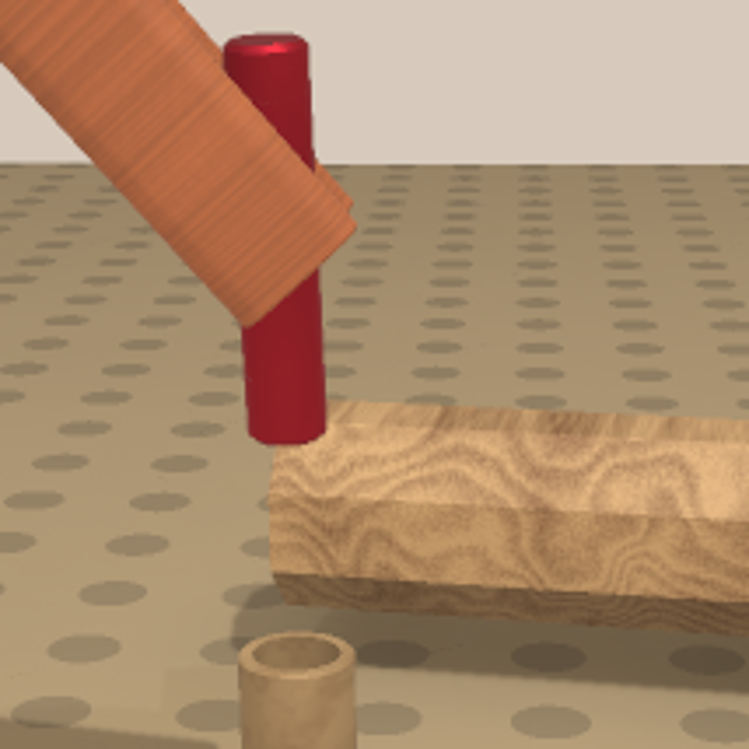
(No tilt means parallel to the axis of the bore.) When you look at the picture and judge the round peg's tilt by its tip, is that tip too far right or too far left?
The tip is too far right.
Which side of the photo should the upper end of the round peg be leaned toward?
The right.
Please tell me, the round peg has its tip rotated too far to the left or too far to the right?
Too far to the right.
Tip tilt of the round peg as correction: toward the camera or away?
As correction, the tip should be tilted 3° toward the camera.
